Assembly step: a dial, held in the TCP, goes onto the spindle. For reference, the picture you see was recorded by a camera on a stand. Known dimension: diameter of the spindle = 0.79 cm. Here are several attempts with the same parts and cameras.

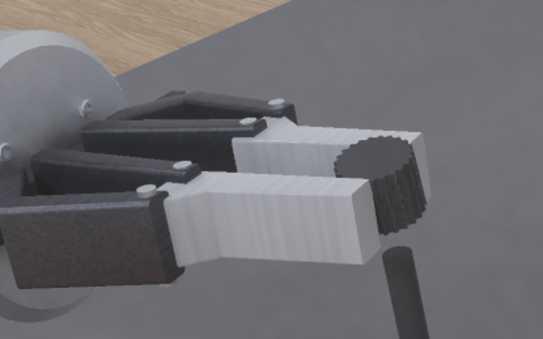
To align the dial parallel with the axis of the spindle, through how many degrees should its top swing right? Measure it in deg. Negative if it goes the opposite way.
2.8
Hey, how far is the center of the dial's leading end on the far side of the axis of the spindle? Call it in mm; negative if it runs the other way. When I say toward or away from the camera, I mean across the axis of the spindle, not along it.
0.1
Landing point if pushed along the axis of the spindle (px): [396, 254]

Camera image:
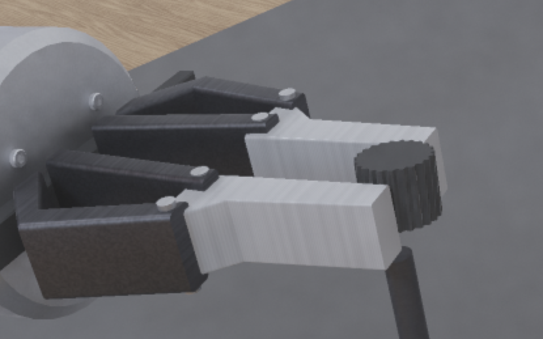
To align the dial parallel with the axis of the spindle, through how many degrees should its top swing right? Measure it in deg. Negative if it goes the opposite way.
-2.9
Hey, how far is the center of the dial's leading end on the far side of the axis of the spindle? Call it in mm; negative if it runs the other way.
-2.0
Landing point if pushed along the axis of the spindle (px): [410, 255]
